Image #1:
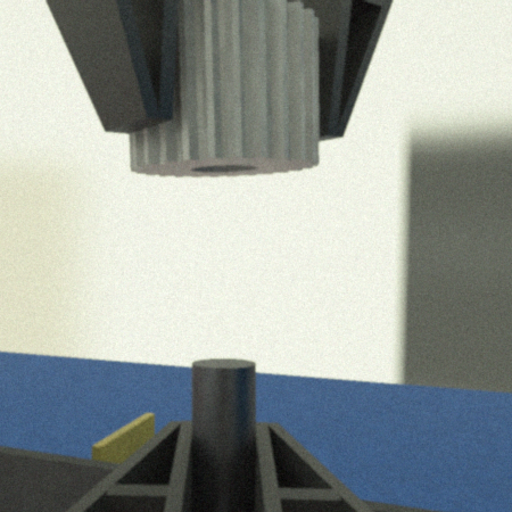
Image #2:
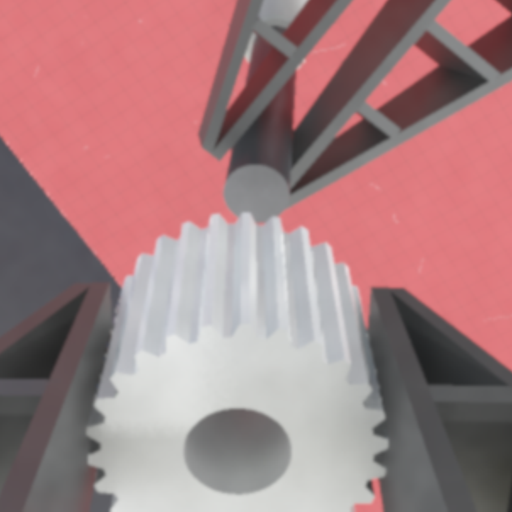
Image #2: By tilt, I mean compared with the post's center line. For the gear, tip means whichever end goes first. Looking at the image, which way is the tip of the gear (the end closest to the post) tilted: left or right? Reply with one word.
left
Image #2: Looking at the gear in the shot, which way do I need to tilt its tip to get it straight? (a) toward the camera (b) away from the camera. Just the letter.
a
